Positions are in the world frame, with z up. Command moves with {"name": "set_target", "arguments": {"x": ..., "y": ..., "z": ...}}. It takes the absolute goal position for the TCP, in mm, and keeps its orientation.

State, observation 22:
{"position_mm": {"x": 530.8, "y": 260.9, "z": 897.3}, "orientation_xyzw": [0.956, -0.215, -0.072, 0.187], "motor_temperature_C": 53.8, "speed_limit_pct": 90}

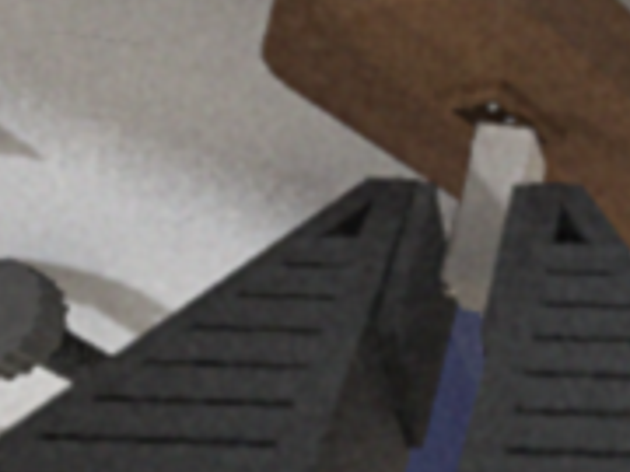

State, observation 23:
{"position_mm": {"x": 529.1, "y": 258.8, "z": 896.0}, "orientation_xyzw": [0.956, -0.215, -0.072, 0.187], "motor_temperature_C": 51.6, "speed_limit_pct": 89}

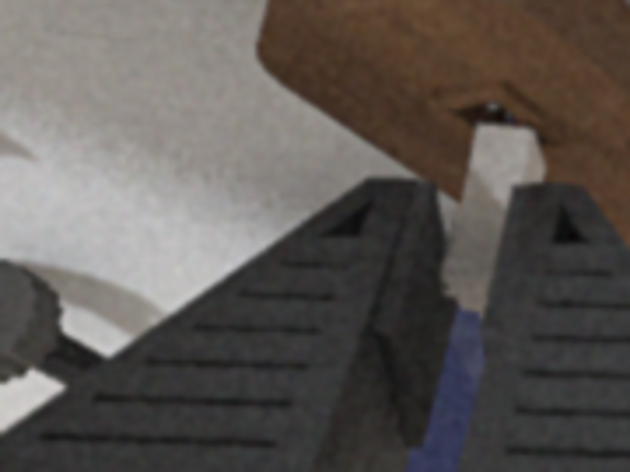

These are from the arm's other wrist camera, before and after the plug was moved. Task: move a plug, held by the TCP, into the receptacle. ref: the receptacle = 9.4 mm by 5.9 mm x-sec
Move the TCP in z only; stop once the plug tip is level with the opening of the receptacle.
{"name": "set_target", "arguments": {"x": 529.1, "y": 258.8, "z": 895.0}}

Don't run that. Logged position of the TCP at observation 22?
{"x": 530.8, "y": 260.9, "z": 897.3}

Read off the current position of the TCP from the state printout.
{"x": 529.1, "y": 258.8, "z": 896.0}
